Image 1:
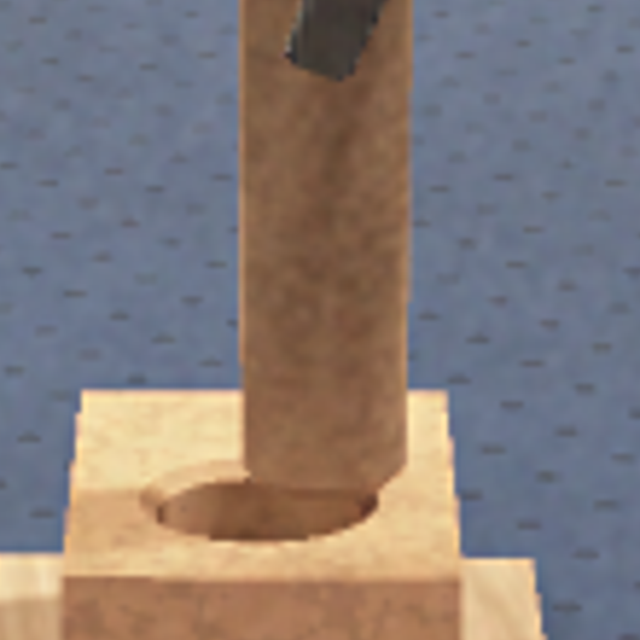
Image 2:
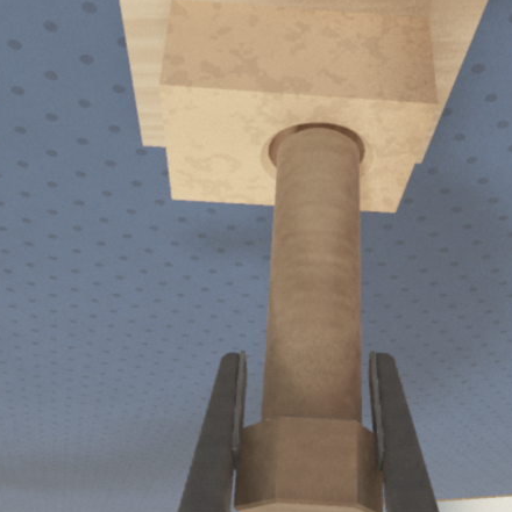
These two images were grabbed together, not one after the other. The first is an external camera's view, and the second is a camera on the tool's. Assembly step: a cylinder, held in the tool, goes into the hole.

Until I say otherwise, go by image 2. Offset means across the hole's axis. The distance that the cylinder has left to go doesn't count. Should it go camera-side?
No.
